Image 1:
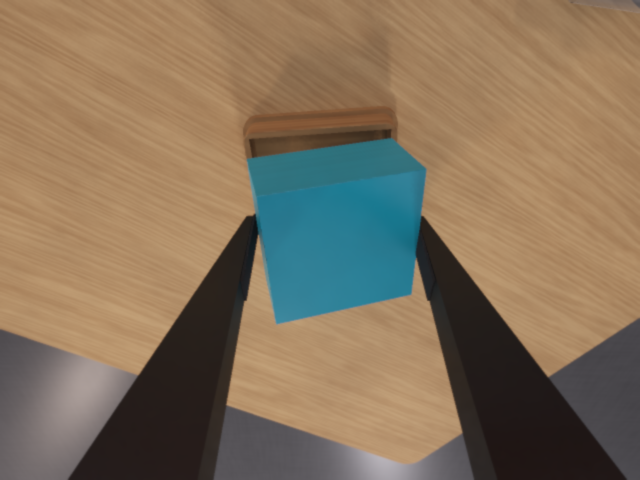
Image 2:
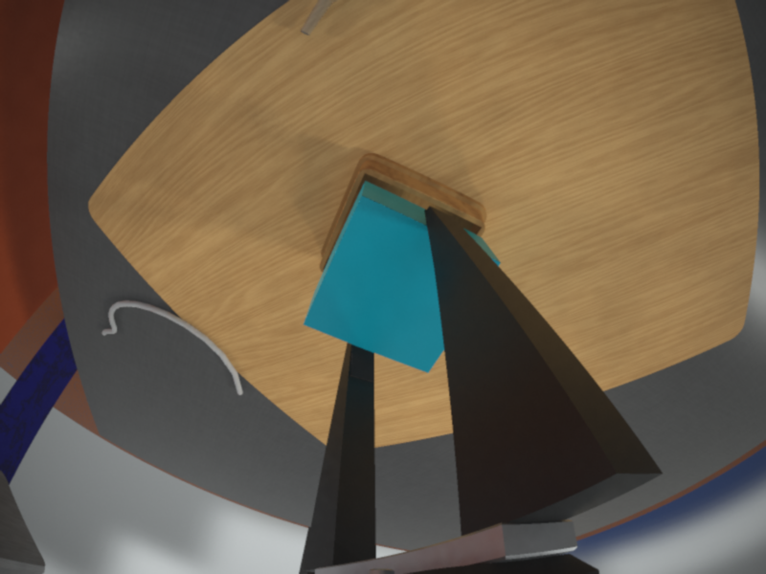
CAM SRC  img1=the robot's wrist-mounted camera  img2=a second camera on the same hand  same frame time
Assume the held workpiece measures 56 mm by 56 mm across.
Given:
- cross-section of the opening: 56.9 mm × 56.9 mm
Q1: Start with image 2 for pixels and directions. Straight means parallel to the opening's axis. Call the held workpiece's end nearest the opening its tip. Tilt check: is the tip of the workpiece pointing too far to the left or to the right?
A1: left
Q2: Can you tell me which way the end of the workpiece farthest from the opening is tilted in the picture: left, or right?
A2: Right
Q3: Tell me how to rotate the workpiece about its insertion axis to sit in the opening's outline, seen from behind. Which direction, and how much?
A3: Counterclockwise, 2 degrees
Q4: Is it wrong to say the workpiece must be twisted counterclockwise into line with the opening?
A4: No
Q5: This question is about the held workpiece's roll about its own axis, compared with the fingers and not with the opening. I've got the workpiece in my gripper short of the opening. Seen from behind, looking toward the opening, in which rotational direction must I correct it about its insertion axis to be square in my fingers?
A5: Clockwise
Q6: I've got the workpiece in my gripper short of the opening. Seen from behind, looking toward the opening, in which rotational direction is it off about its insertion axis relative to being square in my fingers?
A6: Counter-clockwise
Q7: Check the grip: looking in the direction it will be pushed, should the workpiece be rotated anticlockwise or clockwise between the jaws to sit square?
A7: It should be rotated clockwise between the jaws.
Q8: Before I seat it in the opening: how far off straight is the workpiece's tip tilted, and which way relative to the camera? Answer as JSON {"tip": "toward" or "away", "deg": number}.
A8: {"tip": "away", "deg": 13}
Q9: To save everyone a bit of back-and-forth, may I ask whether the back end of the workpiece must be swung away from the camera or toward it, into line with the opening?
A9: Away
